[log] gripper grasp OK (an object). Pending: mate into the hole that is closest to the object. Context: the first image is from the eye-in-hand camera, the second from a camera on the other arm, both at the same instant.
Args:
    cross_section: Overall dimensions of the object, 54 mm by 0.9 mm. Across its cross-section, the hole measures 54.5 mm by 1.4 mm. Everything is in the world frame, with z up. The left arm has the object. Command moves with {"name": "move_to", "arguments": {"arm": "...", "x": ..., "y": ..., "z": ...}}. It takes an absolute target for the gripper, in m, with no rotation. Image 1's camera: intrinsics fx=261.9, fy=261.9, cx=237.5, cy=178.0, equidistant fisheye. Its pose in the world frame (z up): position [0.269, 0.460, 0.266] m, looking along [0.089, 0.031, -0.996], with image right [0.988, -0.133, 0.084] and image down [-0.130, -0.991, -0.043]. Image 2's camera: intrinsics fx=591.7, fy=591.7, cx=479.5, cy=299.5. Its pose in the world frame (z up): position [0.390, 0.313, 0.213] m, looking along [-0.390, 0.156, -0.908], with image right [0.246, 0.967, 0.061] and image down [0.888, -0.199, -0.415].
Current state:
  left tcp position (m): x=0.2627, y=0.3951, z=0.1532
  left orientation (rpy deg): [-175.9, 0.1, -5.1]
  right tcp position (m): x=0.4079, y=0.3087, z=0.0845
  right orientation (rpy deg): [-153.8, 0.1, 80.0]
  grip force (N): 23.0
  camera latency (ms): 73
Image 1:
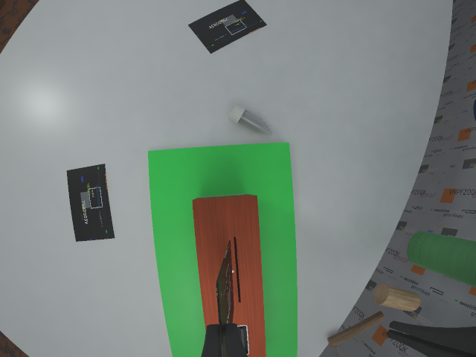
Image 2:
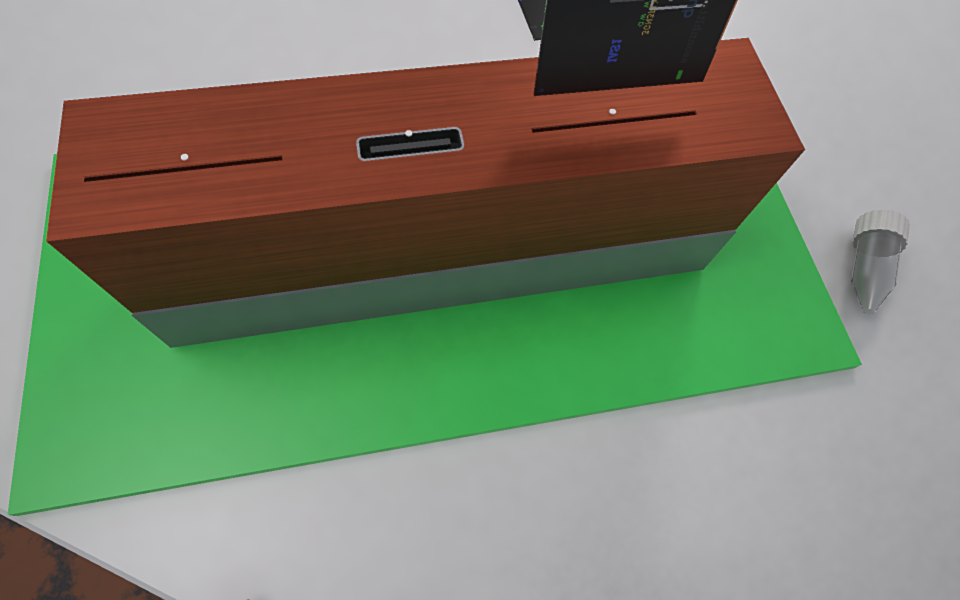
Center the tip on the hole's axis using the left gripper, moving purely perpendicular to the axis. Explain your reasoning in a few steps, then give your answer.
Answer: Now at x=0.2627, y=0.3951, z=0.1532
Move by x=0.0049, y=-0.0004, z=0.0000
x: 0.2627 + 0.0049 = 0.2676
y: 0.3951 - 0.0004 = 0.3947
z: 0.1532 + 0.0000 = 0.1532
=> {"name": "move_to", "arguments": {"arm": "left", "x": 0.2676, "y": 0.3947, "z": 0.1532}}

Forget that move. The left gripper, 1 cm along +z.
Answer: {"name": "move_to", "arguments": {"arm": "left", "x": 0.2627, "y": 0.3951, "z": 0.1632}}
